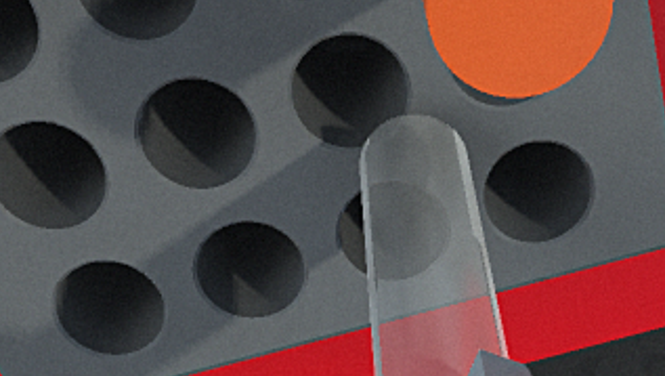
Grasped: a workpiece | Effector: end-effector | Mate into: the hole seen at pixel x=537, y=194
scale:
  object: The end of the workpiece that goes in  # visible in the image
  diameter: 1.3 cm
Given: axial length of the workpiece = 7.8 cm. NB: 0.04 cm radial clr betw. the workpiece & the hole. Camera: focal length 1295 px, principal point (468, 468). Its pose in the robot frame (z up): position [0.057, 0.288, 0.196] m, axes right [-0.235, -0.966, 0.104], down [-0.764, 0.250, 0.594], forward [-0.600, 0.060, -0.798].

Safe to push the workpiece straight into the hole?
No. Swing the workpiece's back end 4.3 degrees toward the viewer, pivoting on its tip. Move the workpiece 14 mm to the right and 11 mm away from the viewer. Then guide it straight in.
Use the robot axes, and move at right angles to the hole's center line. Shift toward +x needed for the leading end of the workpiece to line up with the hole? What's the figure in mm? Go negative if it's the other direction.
-11
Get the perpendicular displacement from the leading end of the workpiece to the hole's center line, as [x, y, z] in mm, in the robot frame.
[-10.6, -13.8, 0.0]
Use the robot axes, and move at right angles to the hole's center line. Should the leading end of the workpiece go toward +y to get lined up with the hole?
no
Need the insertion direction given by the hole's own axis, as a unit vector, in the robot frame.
[0.00, 0.00, -1.00]
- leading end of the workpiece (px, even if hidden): (413, 160)
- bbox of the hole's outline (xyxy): [484, 143, 591, 243]
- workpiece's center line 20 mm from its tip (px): (425, 248)
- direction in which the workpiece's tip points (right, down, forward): [-0.10, -0.66, 0.75]
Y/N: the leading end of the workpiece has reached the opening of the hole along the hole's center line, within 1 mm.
no
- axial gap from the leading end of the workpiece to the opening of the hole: 4 mm
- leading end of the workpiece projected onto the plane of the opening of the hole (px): (411, 147)
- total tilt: 4.5 degrees
